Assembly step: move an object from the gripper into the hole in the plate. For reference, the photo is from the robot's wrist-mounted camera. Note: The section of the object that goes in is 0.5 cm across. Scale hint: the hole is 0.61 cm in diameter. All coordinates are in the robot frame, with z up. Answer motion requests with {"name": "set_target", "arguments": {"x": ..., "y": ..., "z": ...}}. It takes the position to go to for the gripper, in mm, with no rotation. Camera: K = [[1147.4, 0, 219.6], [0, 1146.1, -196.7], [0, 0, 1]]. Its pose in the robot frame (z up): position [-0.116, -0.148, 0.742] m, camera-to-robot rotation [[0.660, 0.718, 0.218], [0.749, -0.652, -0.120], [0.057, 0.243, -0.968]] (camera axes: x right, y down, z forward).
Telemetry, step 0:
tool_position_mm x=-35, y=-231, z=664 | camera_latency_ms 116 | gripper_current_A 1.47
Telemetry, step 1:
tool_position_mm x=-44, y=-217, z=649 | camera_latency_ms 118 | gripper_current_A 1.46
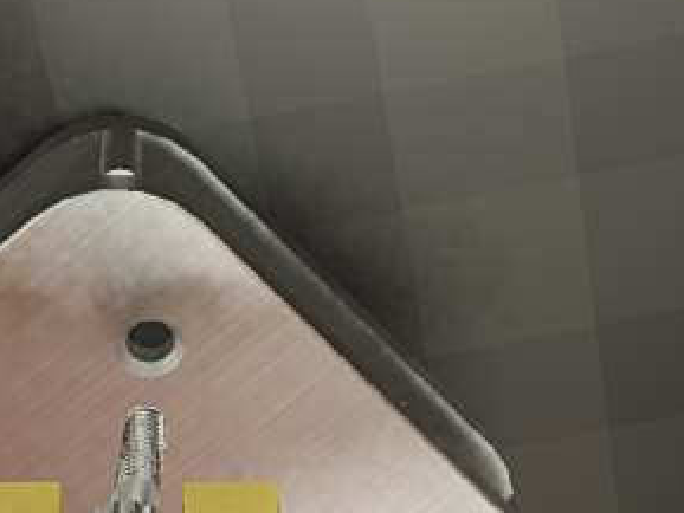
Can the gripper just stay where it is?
{"name": "set_target", "arguments": {"x": -44, "y": -217, "z": 649}}
